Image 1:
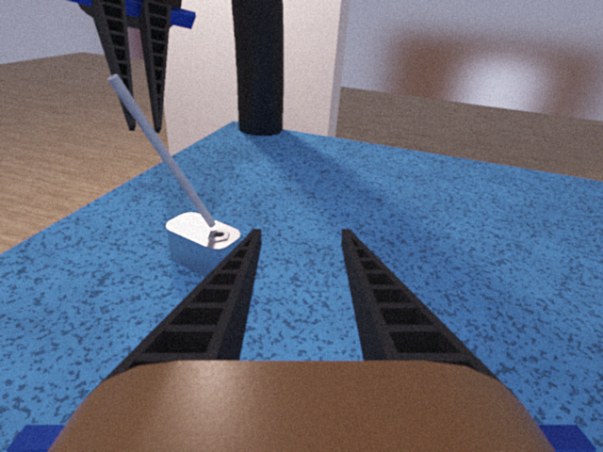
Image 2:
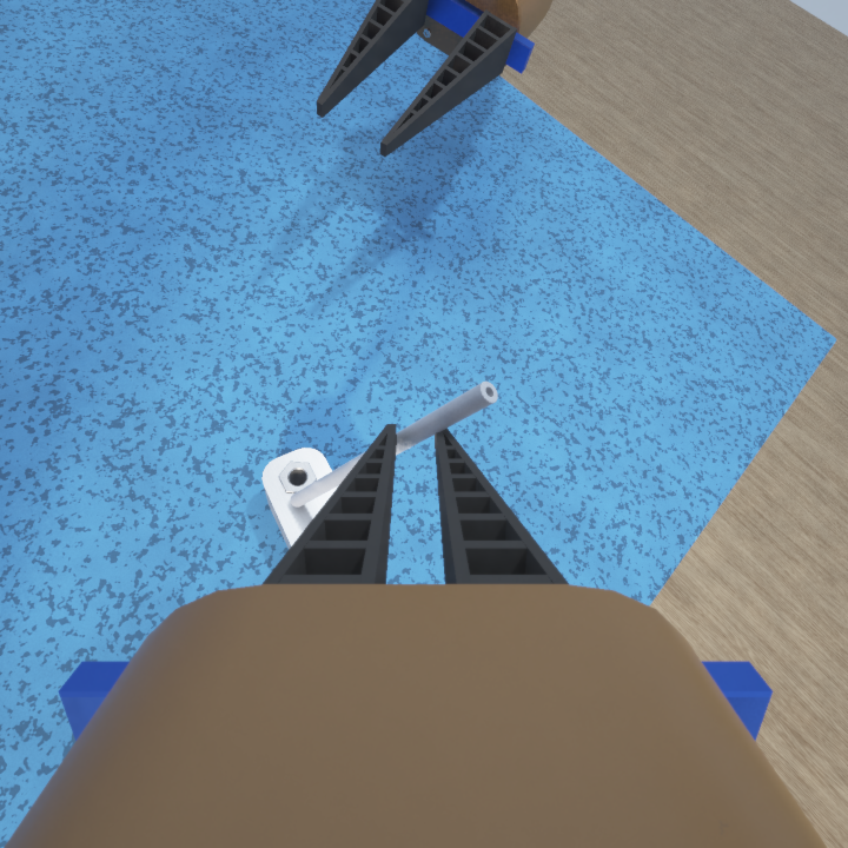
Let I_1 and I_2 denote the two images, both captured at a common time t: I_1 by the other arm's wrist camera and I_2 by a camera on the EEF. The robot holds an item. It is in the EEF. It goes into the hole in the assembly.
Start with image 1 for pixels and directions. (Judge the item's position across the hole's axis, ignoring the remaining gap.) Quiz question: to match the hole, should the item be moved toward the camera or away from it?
Toward it
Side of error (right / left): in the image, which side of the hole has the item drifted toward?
Left
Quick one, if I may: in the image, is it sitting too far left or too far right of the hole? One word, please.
left
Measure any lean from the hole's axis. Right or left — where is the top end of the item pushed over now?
It is pushed over to the left.
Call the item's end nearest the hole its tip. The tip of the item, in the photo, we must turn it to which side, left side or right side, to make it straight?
left
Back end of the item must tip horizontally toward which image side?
Right
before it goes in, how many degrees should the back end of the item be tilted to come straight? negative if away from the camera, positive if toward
-7°
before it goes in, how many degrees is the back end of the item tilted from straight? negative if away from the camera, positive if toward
+7°
